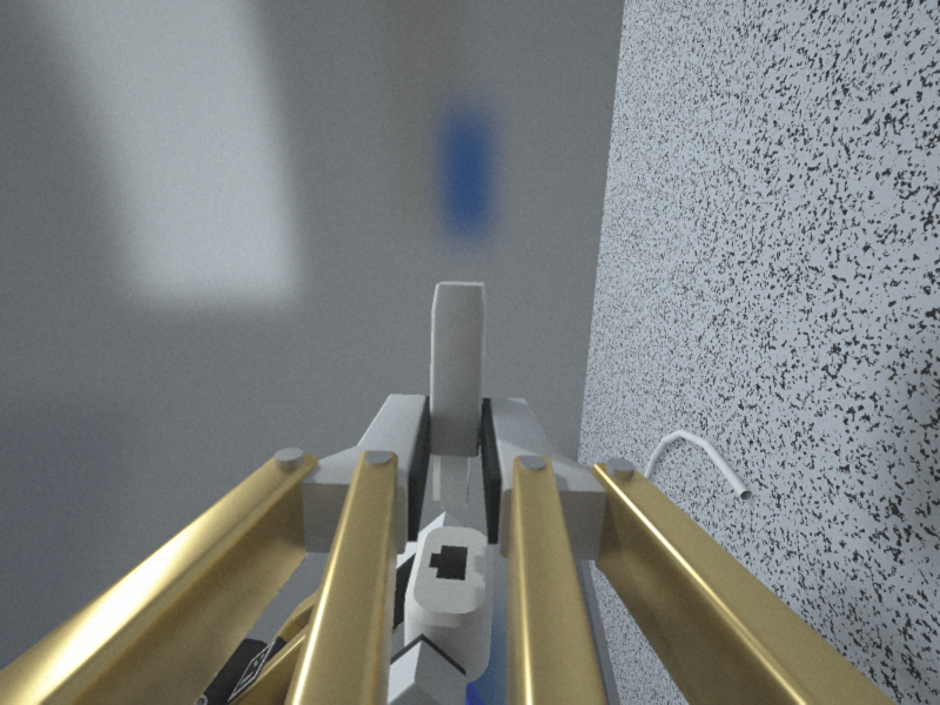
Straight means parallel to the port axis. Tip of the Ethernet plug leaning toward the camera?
Yes
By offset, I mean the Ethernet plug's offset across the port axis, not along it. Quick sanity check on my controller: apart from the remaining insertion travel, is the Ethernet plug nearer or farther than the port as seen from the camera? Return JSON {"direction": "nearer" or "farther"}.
{"direction": "farther"}
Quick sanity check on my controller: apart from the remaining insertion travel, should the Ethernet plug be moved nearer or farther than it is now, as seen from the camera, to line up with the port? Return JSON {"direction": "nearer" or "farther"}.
{"direction": "nearer"}
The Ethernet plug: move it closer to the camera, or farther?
Closer
